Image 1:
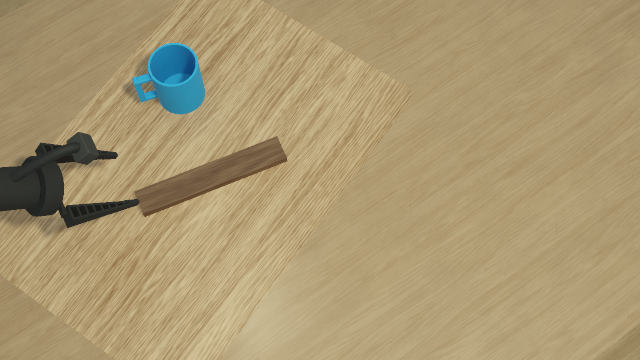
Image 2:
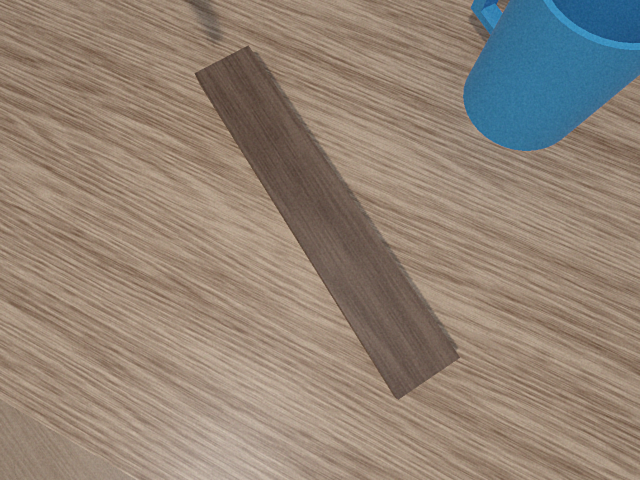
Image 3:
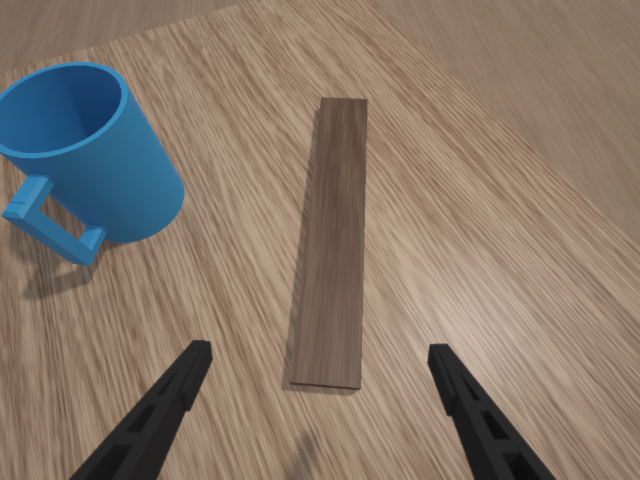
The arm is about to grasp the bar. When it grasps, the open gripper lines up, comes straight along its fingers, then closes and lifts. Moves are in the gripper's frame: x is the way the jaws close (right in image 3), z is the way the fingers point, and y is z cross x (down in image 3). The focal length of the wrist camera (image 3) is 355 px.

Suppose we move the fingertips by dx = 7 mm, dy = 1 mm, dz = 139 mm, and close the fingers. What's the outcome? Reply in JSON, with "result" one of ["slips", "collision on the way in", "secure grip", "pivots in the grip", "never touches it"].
{"result": "secure grip"}

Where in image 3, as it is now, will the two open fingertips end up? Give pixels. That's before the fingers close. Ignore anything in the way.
[281, 222] and [386, 223]
